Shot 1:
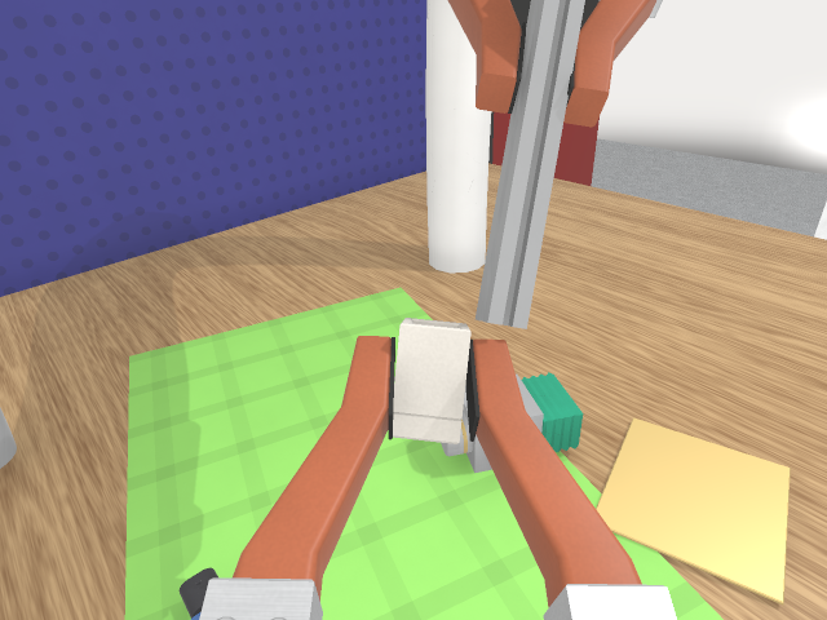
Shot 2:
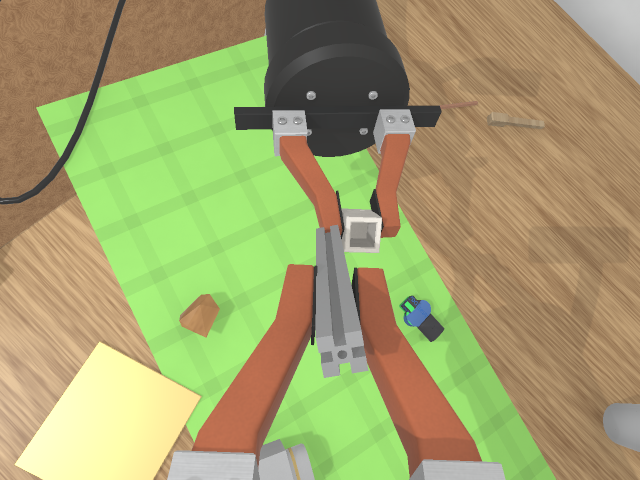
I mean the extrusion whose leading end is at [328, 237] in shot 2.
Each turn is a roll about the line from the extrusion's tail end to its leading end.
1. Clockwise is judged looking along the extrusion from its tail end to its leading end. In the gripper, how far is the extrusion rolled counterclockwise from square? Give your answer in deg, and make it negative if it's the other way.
+13
